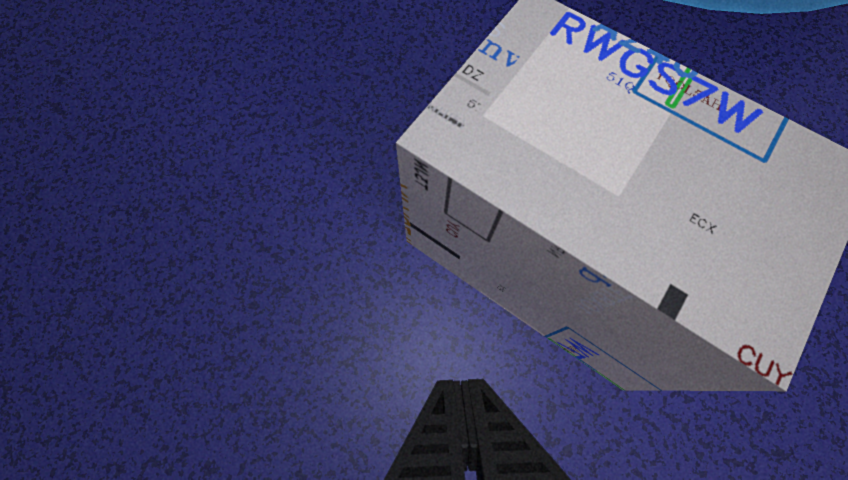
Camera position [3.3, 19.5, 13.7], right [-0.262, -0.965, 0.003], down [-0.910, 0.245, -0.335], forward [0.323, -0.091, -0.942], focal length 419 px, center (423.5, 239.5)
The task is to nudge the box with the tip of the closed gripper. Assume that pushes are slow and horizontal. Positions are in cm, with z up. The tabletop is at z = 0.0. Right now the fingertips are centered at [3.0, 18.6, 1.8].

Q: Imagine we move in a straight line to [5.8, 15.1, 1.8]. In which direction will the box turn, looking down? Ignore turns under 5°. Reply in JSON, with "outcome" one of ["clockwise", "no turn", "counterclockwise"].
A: {"outcome": "no turn"}

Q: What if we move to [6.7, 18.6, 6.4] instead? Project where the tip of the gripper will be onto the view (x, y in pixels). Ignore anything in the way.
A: [424, 196]

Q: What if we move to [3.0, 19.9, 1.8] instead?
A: [413, 405]
